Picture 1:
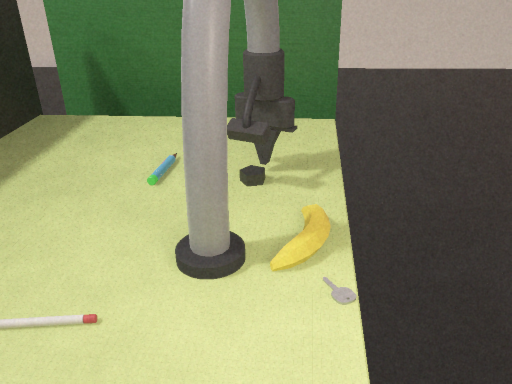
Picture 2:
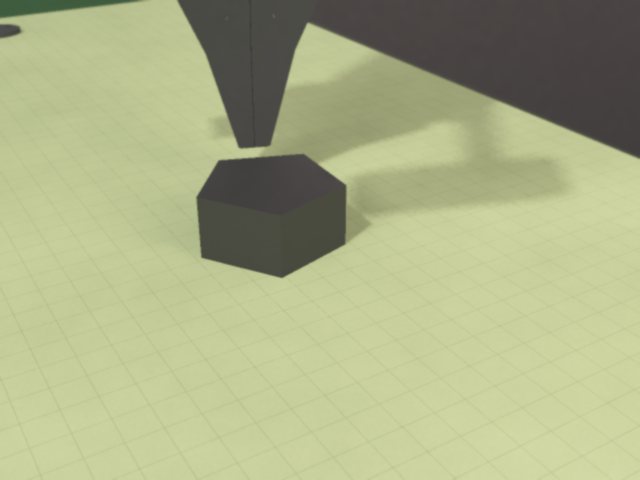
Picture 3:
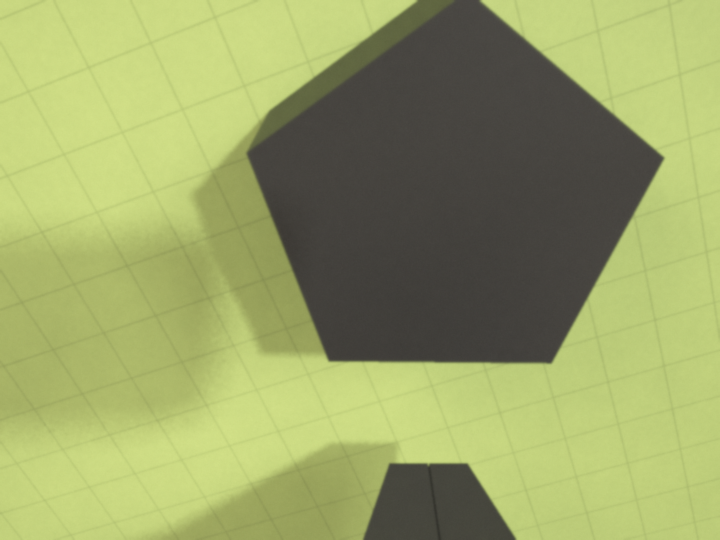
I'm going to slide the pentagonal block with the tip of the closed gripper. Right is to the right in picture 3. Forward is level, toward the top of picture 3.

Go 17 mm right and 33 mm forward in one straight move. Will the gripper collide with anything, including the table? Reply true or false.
true
